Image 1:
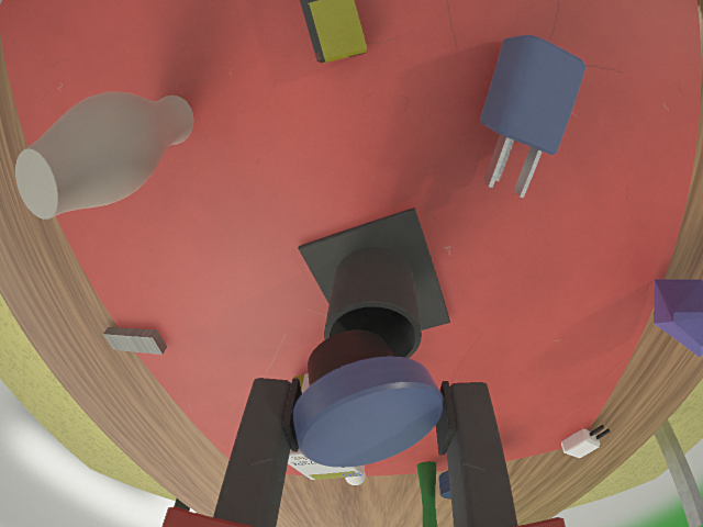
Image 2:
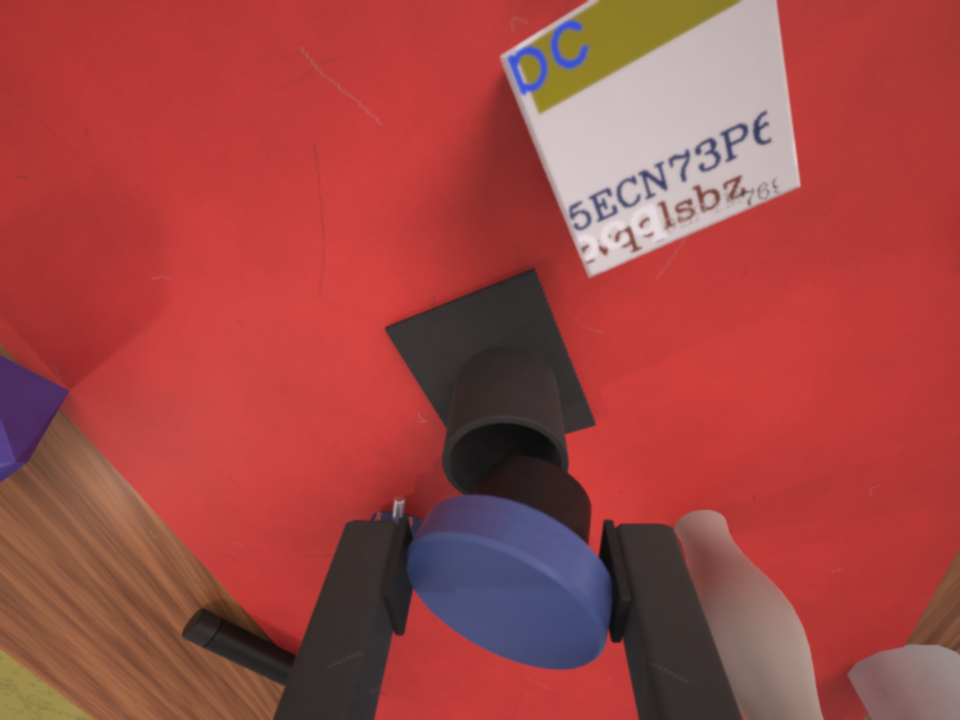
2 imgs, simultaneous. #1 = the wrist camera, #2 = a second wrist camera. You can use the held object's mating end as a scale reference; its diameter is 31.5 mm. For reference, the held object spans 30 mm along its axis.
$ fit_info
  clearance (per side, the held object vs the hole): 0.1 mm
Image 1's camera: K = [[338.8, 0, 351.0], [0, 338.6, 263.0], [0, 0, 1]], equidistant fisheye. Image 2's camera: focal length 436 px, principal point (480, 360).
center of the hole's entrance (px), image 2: (504, 465)

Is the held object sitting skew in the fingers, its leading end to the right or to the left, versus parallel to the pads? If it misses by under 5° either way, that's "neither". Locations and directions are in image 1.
left
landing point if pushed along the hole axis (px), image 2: (534, 466)

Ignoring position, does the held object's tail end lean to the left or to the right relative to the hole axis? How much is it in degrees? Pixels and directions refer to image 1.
right, 18.8°
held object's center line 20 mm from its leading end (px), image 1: (365, 406)
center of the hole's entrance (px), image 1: (372, 339)
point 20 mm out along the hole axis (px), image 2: (504, 526)

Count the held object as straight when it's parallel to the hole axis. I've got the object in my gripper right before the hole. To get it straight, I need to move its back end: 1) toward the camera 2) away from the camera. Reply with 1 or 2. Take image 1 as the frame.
2
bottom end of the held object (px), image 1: (348, 360)
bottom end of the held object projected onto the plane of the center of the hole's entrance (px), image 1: (350, 338)
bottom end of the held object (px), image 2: (536, 497)
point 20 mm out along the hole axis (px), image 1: (371, 383)
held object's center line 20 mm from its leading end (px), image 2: (511, 565)
